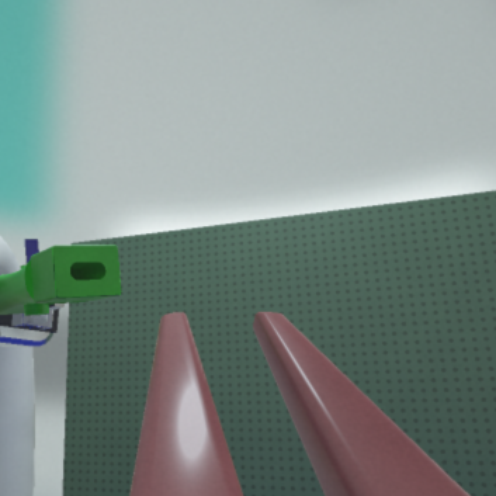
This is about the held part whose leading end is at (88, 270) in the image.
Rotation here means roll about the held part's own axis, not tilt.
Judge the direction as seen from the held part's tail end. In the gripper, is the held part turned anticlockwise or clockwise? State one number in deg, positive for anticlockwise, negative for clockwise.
-11
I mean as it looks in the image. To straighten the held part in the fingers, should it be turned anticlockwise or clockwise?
clockwise
